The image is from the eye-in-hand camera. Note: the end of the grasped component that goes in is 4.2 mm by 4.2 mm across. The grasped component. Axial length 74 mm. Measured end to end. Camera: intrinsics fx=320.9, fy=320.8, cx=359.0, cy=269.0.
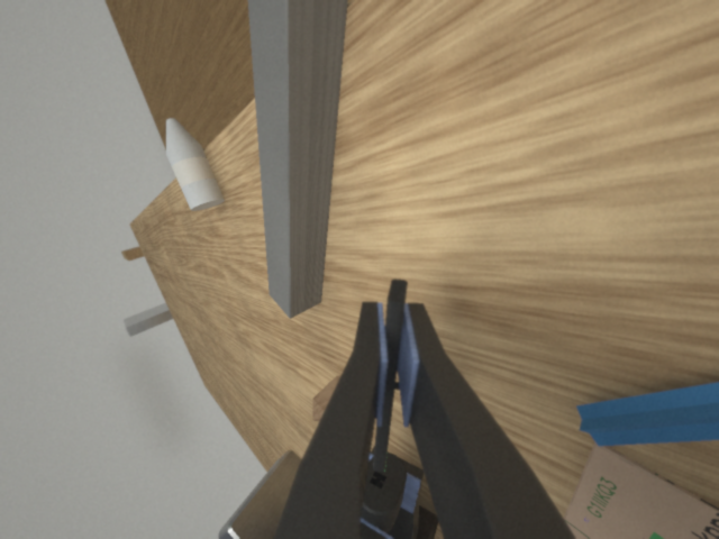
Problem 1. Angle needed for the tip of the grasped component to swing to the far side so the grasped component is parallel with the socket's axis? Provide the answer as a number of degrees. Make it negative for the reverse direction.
0
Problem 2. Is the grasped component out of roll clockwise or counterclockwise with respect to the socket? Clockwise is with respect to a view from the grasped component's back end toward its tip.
Counterclockwise
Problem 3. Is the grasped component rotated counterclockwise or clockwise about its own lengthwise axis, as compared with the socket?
Counterclockwise
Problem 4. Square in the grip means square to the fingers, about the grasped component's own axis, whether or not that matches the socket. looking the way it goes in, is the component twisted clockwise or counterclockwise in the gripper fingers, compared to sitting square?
clockwise
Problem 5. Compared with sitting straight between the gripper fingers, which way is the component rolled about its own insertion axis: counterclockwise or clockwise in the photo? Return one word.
clockwise
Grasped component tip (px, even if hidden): [379, 465]
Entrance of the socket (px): [378, 479]
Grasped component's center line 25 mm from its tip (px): [384, 421]
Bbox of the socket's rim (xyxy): [370, 470, 386, 489]
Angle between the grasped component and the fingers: 90 degrees
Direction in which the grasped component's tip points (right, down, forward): [-0.03, 0.87, 0.50]
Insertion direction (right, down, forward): [-0.02, 0.87, 0.50]
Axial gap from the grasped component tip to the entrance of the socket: 0.86 cm
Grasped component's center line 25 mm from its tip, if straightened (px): [384, 421]
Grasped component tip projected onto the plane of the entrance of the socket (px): [378, 479]
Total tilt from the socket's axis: 0 degrees
